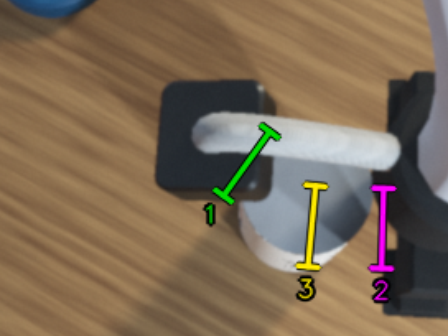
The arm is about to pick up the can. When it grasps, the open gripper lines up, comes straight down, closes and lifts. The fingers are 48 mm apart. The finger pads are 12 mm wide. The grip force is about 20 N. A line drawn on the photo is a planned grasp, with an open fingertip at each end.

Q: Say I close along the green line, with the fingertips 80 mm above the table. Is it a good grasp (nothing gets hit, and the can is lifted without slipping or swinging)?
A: No
